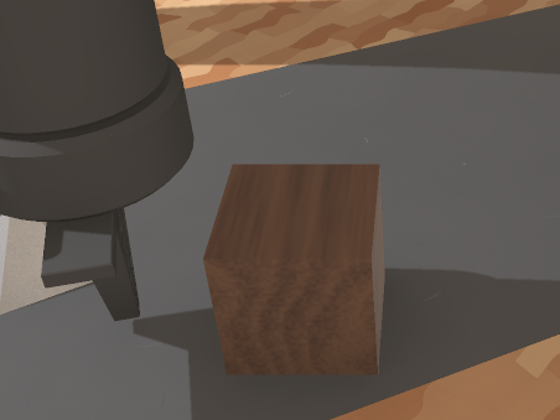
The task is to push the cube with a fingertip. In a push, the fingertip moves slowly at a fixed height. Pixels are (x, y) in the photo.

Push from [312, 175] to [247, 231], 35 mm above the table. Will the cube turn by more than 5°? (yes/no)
yes
